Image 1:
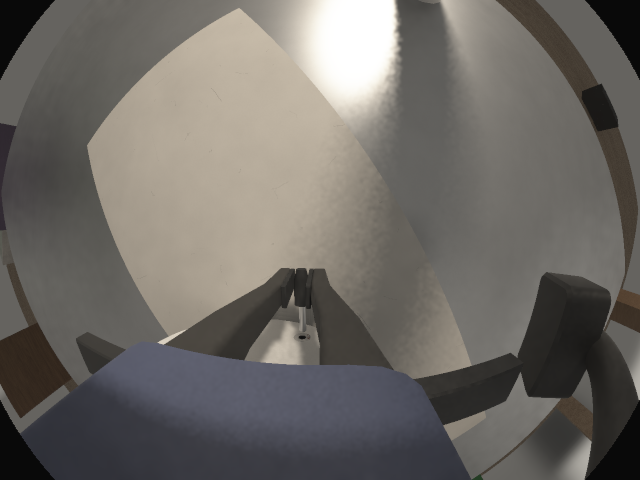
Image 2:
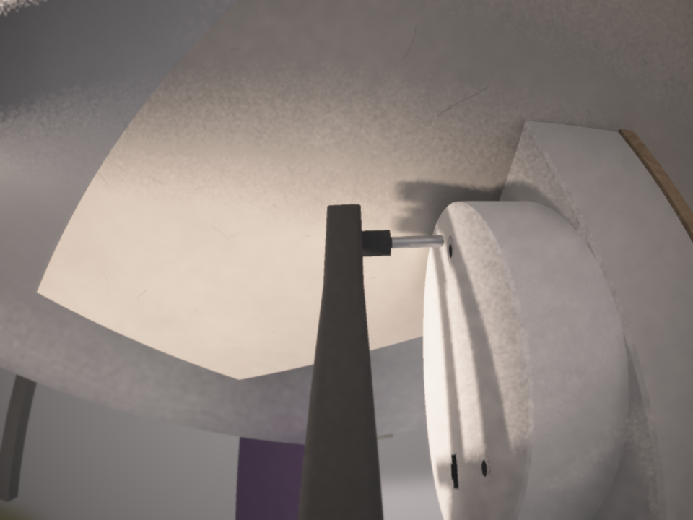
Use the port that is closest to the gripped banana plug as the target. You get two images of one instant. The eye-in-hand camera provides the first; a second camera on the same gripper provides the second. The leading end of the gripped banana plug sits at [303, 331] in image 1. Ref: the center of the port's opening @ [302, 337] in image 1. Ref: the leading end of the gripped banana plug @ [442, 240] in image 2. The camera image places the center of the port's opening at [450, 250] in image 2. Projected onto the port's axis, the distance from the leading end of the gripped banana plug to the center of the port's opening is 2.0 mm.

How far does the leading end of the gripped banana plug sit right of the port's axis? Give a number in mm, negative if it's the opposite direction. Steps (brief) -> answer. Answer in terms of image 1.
Tip at [303, 331], port at [302, 337]
Gap along the axis ≈ 2.0 mm
Pushed straight in, it lands at [303, 333]
Its miss has a component of 1.1 px right
Scale that way ≈ 1.68 px/mm
Offset = 1.1 / 1.68 = 0.7 mm
=> 0.7
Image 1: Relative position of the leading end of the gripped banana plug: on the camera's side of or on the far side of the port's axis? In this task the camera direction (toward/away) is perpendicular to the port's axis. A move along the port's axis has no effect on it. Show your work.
Image 1: tip at [303, 331], port at [302, 337]
Image 2: tip at [442, 240], port at [450, 250]
Let g be the gap along the axis, d the offset away from image 1's camera, and s the offset to the right in image 1
s ≈ 0.7 mm
In image 1 it looks 3.8 mm out along the axis: 0.85 g + 0.52 d = 3.8
In image 2 it looks -3.4 mm across the axis (down is positive): -0.75 d - 0.66 s = -3.4
Solving: g = 2.1 mm, d = 3.9 mm
=> far side
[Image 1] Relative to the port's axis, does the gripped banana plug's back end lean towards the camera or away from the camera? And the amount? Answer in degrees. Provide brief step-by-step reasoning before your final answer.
If it were straight, the gripped banana plug would be seen about 60° from end-on
It's seen about 60° from end-on
Its back end leans 60 - 60 = 0°
=> 0 degrees
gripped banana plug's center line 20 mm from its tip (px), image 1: [302, 300]
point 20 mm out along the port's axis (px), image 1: [301, 306]
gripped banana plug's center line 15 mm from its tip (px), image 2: [398, 242]
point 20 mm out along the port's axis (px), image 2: [391, 253]
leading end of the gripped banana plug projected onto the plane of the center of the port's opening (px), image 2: [448, 240]
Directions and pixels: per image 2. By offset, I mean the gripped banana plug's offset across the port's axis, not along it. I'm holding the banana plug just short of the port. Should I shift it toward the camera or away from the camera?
I should shift it toward the camera.
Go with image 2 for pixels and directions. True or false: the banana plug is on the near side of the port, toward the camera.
False
